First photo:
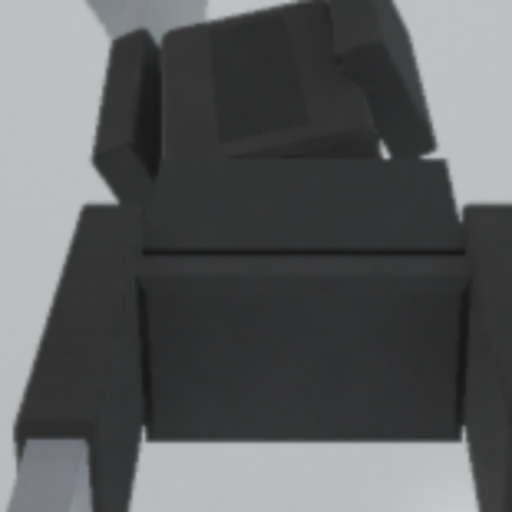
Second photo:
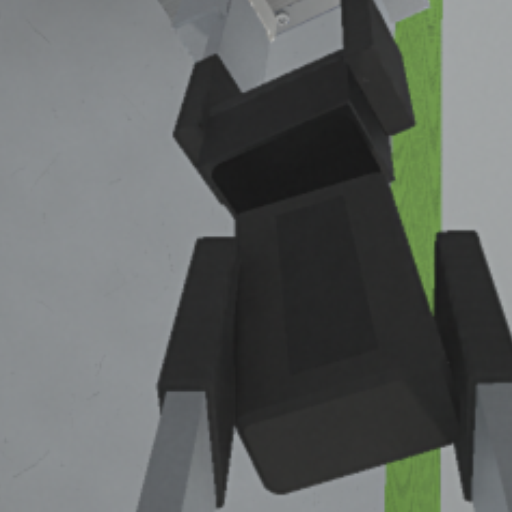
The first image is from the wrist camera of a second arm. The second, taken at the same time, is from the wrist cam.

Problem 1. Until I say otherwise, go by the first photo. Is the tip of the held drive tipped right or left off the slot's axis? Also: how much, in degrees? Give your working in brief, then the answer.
Tip at (281,206)
30 mm back along its center line: (262,99)
If it were straight, that would be at (284,98)
The difference has a component of 22.2 px left
At about 6.47 px/mm, that's 22.2 / 6.47 = 3.4 mm
Its back end leans asin(3.4 / 30) = 7° that way, so its tip points right
So: right, 7 degrees
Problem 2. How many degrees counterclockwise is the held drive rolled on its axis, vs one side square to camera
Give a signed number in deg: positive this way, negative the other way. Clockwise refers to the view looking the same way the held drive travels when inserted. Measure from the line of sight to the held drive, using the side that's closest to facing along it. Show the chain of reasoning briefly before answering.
Across its tip, its midline runs from (180,229) to (380,183)
Square to the camera, that would run from (179,225) to (381,187)
So it's rolled about 3° clockwise
So: -3
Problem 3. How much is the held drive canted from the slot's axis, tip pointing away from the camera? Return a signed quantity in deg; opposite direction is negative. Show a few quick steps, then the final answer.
Tip at (281,206)
30 mm back along its center line: (262,99)
If it were straight, that would be at (284,98)
The difference has a component of 0.9 px farther from the camera
At about 5.77 px/mm, that's 0.9 / 5.77 = 0.2 mm
Its back end leans asin(0.2 / 30) = 0° that way
So: 0
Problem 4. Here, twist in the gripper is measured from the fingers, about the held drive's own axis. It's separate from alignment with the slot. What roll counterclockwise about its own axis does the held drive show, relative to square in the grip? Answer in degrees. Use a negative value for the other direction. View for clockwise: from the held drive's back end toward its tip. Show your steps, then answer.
Across its tip, its midline runs from (180,229) to (380,183)
Square in the fingers, that would run from (189,249) to (373,162)
So it's rolled about 14° counterclockwise
So: 14
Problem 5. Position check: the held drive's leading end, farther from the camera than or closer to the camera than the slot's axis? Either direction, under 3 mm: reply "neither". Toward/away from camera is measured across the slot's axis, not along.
farther
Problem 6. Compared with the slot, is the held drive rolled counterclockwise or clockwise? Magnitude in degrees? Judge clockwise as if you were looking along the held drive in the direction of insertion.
clockwise, 11 degrees
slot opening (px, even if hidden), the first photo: (303,233)
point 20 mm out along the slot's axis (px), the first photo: (303,148)
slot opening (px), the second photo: (296,174)
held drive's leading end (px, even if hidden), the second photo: (319,224)
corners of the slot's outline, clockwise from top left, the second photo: (205,169), (346,108), (386,179), (250,234)
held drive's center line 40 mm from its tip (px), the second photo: (349,398)
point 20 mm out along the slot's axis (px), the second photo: (293,241)
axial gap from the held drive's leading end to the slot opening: 12.4 mm
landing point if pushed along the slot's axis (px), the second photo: (319,184)
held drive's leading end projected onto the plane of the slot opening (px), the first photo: (279,263)
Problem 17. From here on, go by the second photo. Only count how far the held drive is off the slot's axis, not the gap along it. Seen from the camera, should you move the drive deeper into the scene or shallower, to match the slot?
Shallower
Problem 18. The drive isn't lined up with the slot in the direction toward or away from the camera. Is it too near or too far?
Too far
